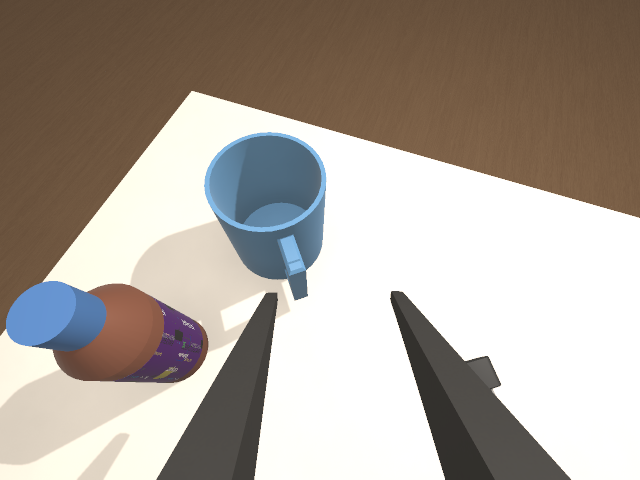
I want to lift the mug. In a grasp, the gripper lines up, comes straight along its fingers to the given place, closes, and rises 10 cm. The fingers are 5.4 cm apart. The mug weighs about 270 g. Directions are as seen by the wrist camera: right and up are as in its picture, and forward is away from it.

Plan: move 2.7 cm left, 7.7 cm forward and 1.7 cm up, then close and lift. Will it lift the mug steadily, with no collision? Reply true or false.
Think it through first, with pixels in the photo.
Open fingertips: [255, 253] and [329, 252]
Their height above the table: 7.5 cm
Way in: clear.
The fingers overlap it by 2.3 cm from their tips.
Width at the pads: 1.6 cm
Once gripped, the pads press on it head-on.
Weight: about 270 g
Center of mass: [276, 223]
The pads can hold that.
Answer: true

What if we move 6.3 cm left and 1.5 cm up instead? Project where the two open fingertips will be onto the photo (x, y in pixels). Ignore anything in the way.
[145, 264] and [259, 263]

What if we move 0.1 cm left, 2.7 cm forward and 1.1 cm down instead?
[283, 306] and [378, 305]
